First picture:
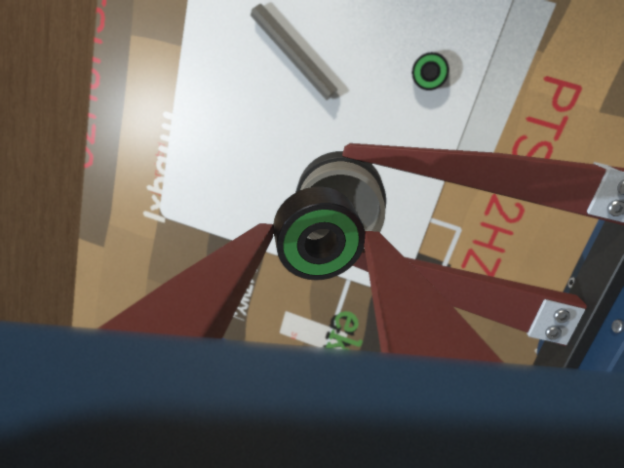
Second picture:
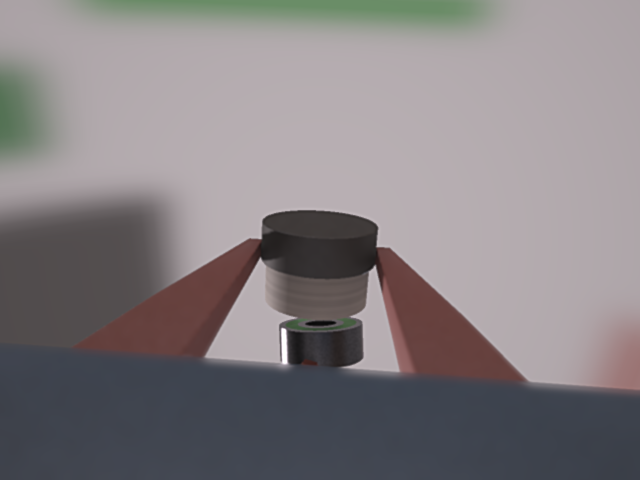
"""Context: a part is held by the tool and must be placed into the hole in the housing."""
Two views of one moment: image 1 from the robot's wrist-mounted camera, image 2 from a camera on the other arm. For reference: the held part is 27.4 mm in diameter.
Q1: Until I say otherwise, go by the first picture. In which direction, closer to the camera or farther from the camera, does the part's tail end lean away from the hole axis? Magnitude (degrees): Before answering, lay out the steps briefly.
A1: Leading end at (315, 225)
10 mm back along its center line: (320, 241)
If it were straight, that would be at (313, 236)
The difference has a component of 4.4 px farther from the camera
At about 3.05 px/mm, that's 4.4 / 3.05 = 1.4 mm
Its tail end leans asin(1.4 / 10) = 8° that way, so its leading end points closer to the camera
So: 8 deg farther
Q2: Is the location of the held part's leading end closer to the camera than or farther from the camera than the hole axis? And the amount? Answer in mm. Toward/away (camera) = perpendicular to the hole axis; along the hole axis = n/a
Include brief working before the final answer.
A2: The first picture: leading end at (315, 225), hole at (340, 213)
The second picture: leading end at (320, 323), hole at (315, 298)
Let g be the gap along the axis, d the offset away from the first picture's camera, and s the offset to the right in the first picture
s ≈ -7.9 mm
In the first picture it looks 3.7 mm out along the axis: 0.32 g + 0.94 d + 0.07 s = 3.7
In the second picture it looks 8.0 mm out along the axis: 0.93 g + 0.08 d + 0.37 s = 8.0
Solving: g = 11.7 mm, d = 0.5 mm
So: 0.5 mm farther
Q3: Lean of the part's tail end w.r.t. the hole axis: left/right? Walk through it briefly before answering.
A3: Leading end at (315, 225)
10 mm back along its center line: (320, 241)
If it were straight, that would be at (313, 236)
The difference has a component of 7.2 px right
At about 3.29 px/mm, that's 7.2 / 3.29 = 2.2 mm
Its tail end leans asin(2.2 / 10) = 13° that way, so its leading end points left
So: right
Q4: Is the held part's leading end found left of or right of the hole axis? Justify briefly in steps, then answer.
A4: Leading end at (315, 225), hole at (340, 213)
Gap along the axis ≈ 11.8 mm
Pushed straight in, it lands at (317, 213)
Its miss has a component of 23.0 px left
Scale that way ≈ 2.9 px/mm
Offset = 23.0 / 2.9 = 7.9 mm
So: left
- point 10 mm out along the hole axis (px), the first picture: (340, 223)
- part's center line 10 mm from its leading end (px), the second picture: (321, 353)
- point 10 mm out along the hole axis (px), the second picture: (313, 328)
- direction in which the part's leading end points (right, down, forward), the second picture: [-0.04, -1.00, -0.02]
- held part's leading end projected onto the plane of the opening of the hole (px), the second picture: (323, 289)
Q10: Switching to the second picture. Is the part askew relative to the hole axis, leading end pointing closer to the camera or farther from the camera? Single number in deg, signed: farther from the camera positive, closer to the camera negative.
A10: 14
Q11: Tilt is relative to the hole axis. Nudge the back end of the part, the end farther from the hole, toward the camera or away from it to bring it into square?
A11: Away from it
